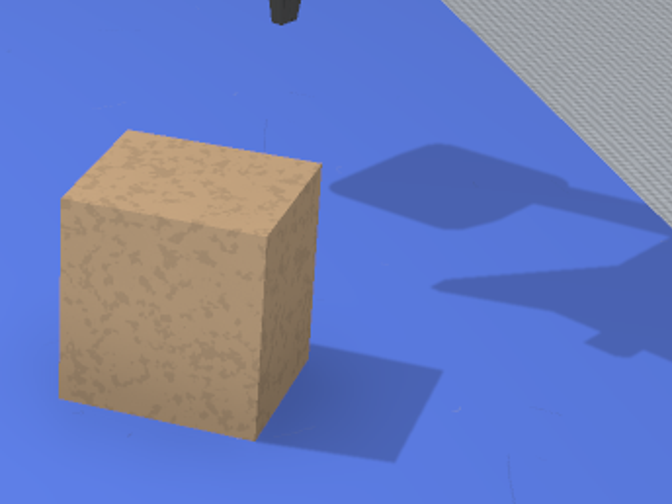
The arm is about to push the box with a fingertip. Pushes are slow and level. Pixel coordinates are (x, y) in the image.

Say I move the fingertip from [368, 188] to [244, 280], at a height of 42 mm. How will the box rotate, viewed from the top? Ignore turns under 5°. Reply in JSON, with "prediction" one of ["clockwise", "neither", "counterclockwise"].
{"prediction": "clockwise"}
